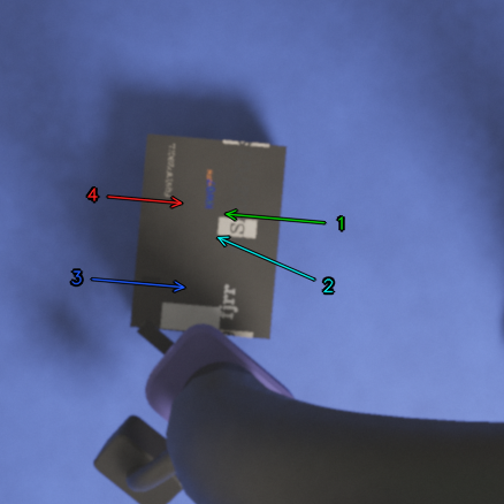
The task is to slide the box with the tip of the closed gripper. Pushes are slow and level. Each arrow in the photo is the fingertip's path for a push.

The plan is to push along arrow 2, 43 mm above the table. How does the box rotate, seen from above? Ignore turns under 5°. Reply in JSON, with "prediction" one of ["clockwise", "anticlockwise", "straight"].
{"prediction": "straight"}

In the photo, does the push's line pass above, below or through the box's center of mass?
Through it

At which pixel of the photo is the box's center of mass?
(208, 237)

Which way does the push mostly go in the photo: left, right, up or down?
left

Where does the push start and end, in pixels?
From (314, 279) to (218, 237)
